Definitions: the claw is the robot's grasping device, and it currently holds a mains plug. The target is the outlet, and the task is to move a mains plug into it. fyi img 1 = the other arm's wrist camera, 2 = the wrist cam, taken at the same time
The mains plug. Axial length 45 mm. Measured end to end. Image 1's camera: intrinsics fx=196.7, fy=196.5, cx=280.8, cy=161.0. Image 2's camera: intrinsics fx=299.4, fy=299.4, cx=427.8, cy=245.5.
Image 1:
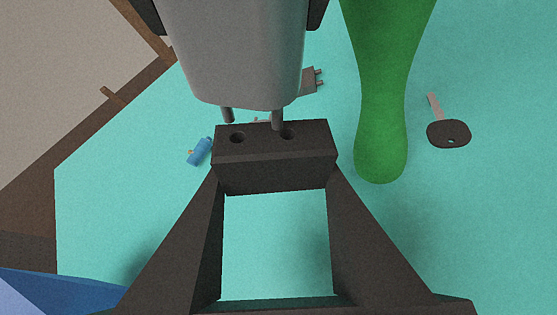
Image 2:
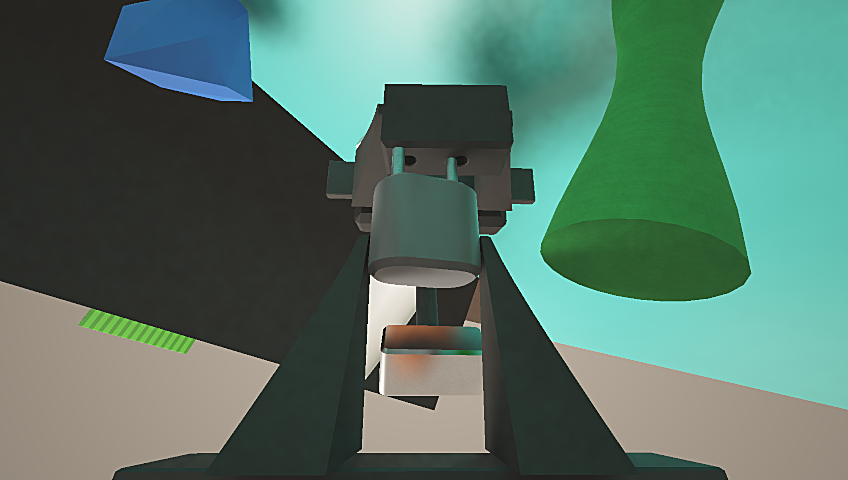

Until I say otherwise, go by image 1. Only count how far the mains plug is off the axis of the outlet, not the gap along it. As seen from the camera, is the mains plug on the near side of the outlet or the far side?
far
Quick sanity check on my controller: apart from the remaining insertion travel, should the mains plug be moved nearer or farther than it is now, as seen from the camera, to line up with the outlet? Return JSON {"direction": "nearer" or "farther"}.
{"direction": "nearer"}
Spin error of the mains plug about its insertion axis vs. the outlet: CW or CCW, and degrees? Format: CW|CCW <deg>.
CW 16.3
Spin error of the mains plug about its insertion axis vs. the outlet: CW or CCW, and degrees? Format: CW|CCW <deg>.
CW 16.3
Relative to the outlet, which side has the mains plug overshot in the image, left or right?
Left
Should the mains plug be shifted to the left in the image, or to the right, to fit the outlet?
It should be shifted to the right.
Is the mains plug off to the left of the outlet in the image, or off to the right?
It's off to the left.
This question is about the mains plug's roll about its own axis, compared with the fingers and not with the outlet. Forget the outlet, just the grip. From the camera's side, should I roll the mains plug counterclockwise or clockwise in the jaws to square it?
counterclockwise
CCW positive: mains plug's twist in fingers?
-16.3°
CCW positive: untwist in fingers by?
+16.3°
